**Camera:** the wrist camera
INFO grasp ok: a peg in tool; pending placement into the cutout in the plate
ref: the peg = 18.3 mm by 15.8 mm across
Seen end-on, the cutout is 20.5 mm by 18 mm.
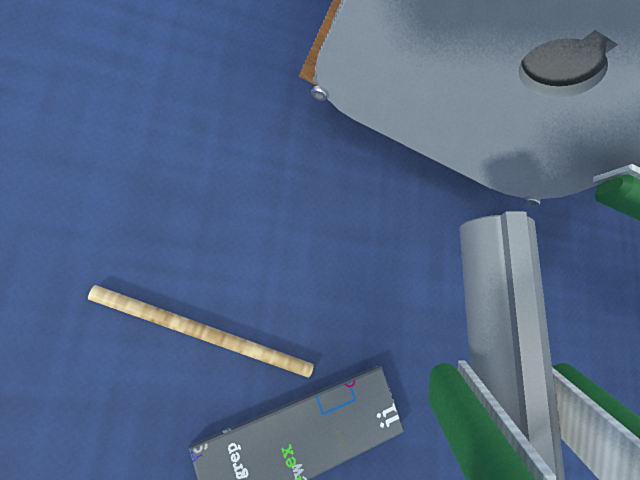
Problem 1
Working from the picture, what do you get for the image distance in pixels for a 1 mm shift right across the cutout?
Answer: 4.9
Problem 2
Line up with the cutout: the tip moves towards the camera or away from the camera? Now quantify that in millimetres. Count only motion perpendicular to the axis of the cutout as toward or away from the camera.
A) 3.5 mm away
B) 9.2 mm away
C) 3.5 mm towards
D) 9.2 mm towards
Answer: D
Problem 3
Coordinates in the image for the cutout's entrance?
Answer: (561, 70)
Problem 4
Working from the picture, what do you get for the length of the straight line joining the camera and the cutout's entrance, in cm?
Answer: 12.1 cm
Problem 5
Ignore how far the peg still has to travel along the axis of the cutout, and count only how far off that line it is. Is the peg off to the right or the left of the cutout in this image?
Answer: The left
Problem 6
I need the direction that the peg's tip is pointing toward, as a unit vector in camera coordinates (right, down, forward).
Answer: [0.00, -0.97, 0.23]
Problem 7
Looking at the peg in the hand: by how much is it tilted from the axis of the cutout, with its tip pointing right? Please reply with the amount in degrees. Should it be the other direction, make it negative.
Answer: -15
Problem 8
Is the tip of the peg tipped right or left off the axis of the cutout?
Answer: left
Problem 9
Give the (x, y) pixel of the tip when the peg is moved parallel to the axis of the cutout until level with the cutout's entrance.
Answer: (522, 96)
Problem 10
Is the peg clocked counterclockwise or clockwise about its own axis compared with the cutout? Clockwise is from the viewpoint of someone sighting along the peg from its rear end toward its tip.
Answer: counterclockwise
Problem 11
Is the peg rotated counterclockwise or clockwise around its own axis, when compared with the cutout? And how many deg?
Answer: 18° counterclockwise
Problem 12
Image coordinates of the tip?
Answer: (495, 224)
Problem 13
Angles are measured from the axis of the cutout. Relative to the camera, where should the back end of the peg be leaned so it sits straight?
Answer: Toward the camera
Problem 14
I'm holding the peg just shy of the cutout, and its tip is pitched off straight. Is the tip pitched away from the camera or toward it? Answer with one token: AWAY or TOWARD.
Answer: TOWARD
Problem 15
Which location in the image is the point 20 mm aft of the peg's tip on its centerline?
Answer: (504, 313)
